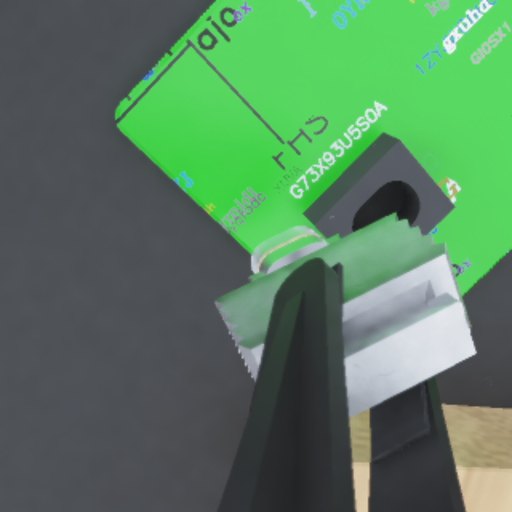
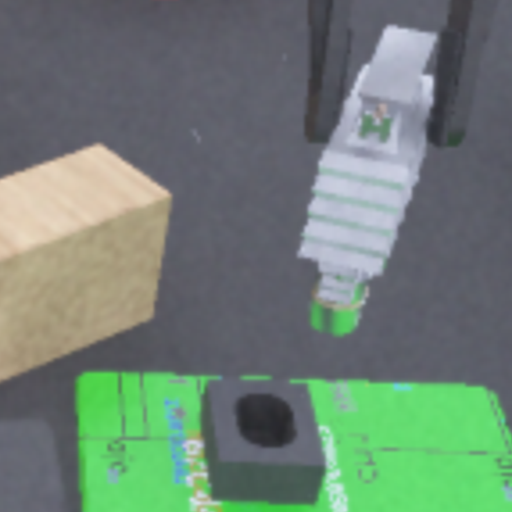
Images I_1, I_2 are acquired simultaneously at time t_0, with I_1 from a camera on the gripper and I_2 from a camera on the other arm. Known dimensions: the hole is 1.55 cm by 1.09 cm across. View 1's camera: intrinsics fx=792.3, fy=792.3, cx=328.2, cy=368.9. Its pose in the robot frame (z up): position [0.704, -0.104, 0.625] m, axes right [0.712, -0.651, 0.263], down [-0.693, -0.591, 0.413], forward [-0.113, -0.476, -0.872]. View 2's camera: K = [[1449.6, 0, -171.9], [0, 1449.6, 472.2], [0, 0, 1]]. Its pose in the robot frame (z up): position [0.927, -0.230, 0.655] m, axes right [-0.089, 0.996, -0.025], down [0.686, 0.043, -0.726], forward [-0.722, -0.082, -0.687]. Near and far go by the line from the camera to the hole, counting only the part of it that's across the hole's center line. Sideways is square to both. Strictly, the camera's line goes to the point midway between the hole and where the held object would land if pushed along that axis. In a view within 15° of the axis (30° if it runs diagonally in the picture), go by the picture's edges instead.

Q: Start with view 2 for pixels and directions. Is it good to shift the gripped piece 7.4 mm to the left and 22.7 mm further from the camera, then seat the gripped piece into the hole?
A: Not yet. That move goes the wrong way. Swing the gripped piece's rear end 2° further from the camera, pivoting on its leading end. Turn it 21° anticlockwise, as seen from its rear end. Shift the gripped piece 7.4 mm to the left and 22.7 mm nearer to the camera. Then guide it straight in.
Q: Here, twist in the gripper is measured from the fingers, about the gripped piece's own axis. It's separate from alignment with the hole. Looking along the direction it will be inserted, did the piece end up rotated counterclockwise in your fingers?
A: No
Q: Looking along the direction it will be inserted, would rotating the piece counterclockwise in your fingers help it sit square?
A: Yes
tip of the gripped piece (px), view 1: [286, 255]
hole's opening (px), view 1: [386, 216]
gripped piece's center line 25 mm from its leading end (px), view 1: [325, 298]
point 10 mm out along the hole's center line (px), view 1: [403, 228]
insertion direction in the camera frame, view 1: [-0.26, -0.41, 0.87]
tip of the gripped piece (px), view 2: [334, 312]
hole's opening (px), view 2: [265, 419]
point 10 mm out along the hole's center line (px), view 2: [275, 379]
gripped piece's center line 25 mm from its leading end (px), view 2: [362, 203]
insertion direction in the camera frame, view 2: [0.03, 0.73, 0.69]
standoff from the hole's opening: 11.1 mm
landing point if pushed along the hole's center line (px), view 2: [322, 357]
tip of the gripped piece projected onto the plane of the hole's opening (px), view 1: [274, 239]
